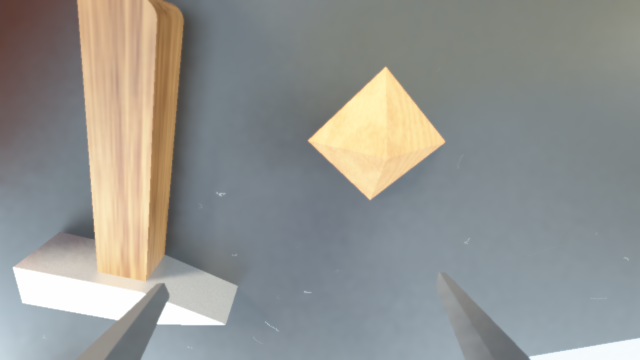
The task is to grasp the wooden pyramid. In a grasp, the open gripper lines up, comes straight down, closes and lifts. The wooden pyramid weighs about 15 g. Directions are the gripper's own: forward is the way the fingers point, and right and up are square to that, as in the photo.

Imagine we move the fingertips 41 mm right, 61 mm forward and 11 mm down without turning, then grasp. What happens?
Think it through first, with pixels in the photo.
Open fingertips: (288, 216) and (462, 209)
Their height above the table: 9 mm
Way in: clear.
Between the pads: nothing. They close 15 mm to the side of it.
Answer: The fingers miss it, and close on air.

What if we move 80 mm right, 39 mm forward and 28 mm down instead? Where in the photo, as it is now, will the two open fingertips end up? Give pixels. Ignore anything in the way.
(356, 261) and (545, 254)

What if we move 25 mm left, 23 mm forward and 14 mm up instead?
(126, 227) and (364, 217)

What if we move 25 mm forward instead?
(192, 245) and (416, 236)
